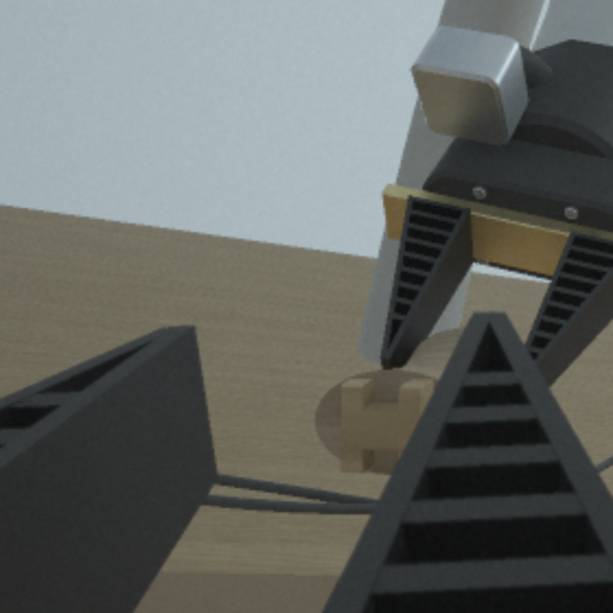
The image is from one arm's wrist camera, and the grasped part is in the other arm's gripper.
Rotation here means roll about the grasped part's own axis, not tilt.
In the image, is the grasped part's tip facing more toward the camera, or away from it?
toward

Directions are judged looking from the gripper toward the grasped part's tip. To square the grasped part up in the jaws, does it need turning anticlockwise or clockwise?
anticlockwise

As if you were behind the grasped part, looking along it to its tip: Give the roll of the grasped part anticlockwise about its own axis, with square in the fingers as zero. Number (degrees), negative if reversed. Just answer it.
-12

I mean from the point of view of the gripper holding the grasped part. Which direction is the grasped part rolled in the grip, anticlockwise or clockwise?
clockwise
